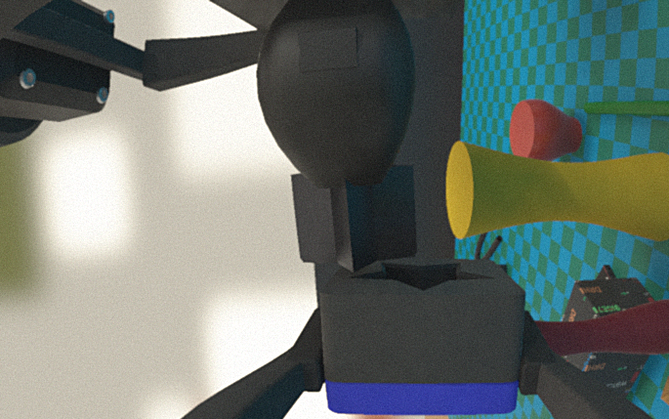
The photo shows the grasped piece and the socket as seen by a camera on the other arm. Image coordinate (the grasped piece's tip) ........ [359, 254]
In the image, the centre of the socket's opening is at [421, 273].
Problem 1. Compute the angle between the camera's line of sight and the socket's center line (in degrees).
79°
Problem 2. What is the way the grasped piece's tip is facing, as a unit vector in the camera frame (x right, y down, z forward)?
[0.04, 0.93, 0.36]
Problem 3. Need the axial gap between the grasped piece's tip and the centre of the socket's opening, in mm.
4.8 mm
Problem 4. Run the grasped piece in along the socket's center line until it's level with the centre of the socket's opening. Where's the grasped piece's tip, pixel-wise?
[360, 273]
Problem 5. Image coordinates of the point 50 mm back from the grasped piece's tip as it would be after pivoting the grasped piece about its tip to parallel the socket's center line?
[360, 54]
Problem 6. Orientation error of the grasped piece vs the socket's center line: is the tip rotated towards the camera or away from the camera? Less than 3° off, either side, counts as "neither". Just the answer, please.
Away
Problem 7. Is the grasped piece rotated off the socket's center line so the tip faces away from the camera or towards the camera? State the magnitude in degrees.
Away, 8°
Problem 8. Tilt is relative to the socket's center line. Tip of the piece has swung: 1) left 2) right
2
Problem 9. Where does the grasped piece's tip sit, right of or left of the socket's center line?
Left
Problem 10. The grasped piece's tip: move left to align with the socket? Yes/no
No
